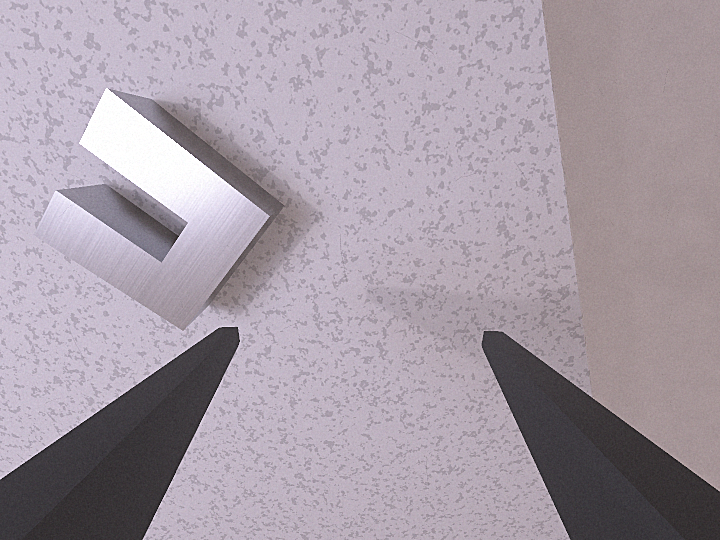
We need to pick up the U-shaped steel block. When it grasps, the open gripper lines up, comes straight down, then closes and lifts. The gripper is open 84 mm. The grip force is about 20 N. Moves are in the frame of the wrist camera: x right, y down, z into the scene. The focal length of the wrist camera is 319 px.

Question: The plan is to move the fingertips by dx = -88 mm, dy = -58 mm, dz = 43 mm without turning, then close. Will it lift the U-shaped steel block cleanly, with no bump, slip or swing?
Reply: No.

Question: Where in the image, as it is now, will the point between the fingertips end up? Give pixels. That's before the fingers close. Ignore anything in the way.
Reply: [177, 197]

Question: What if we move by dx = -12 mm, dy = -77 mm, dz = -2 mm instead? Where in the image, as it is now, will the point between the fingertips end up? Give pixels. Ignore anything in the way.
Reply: [325, 110]

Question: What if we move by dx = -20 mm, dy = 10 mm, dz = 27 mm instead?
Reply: [313, 346]
